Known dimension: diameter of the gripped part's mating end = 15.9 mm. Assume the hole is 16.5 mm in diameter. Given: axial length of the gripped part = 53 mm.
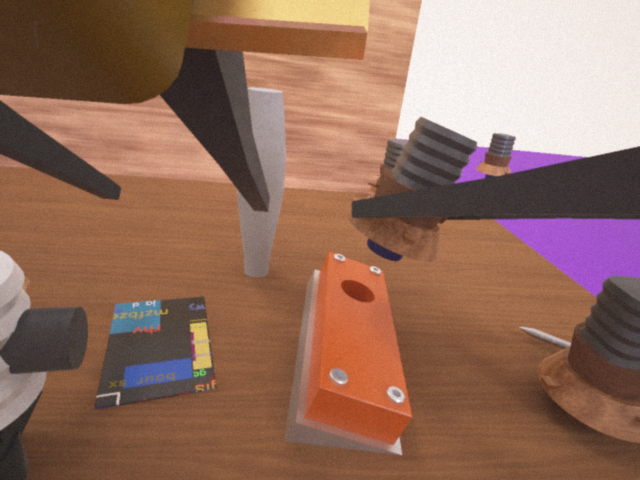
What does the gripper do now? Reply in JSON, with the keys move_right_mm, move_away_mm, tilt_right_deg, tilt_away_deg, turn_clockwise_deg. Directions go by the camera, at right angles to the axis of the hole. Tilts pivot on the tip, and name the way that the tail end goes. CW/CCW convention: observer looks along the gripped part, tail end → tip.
{"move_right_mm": -2.3, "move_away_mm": 3.6, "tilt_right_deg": -1, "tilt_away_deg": -2, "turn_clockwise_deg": 0}
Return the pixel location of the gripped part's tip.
(383, 251)
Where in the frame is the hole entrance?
(357, 290)
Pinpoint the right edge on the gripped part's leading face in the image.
(400, 259)
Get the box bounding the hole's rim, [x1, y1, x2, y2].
[340, 279, 374, 302]
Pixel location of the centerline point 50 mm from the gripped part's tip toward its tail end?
(443, 137)
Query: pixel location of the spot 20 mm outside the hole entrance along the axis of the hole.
(375, 253)
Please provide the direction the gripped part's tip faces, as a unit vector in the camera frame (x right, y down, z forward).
[-0.38, 0.85, 0.37]
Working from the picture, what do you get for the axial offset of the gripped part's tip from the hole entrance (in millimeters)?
24.0 mm
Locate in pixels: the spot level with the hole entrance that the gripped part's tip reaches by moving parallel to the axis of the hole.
(360, 296)
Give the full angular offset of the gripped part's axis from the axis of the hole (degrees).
2°
